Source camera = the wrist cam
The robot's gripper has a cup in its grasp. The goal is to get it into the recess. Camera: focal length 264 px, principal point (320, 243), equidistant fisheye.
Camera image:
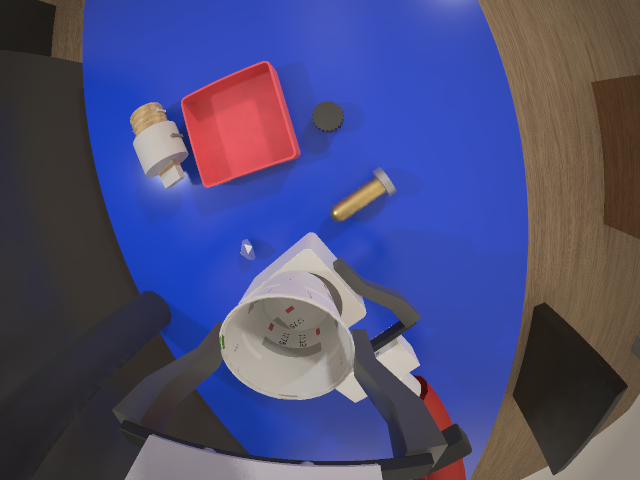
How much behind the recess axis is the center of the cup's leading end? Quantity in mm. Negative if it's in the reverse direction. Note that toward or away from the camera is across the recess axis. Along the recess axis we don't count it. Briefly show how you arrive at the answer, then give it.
Leading end at (296, 302), recess at (303, 307)
Gap along the axis ≈ 0.1 mm
Pushed straight in, it lands at (296, 302)
Its miss has a component of 4.1 px toward the viewer
Scale that way ≈ 1.11 px/mm
Offset = 4.1 / 1.11 = 3.7 mm
Final answer: -3.7

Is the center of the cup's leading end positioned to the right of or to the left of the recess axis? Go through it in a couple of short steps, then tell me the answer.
Leading end at (296, 302), recess at (303, 307)
Gap along the axis ≈ 0.1 mm
Pushed straight in, it lands at (296, 302)
Its miss has a component of 7.9 px to the left
Scale that way ≈ 1.29 px/mm
Offset = 7.9 / 1.29 = 6.1 mm
Final answer: left
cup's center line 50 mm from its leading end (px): (288, 341)
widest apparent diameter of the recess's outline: 77 px
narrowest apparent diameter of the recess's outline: 66 px
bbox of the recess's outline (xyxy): [265, 272, 342, 338]
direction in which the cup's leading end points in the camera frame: [0.02, -0.27, 0.96]
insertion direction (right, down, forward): [0.02, -0.27, 0.96]
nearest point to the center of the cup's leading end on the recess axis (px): (303, 307)
